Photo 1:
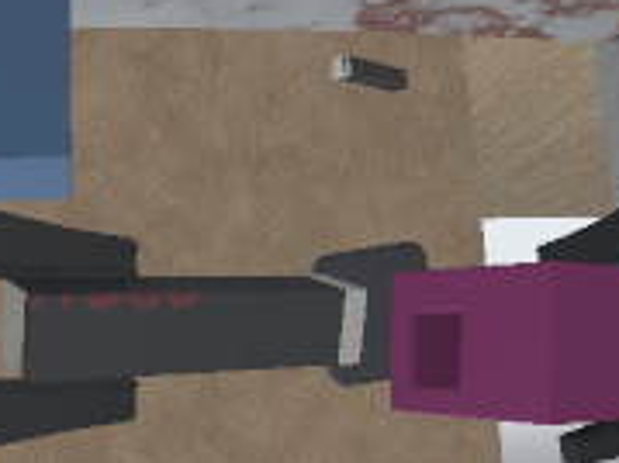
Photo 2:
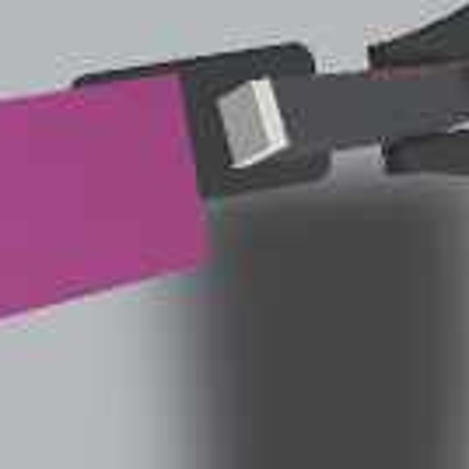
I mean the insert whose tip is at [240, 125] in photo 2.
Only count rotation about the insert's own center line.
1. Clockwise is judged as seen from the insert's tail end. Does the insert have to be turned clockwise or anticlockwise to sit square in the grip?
anticlockwise
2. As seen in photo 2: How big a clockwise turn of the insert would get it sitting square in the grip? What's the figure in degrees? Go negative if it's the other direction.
13
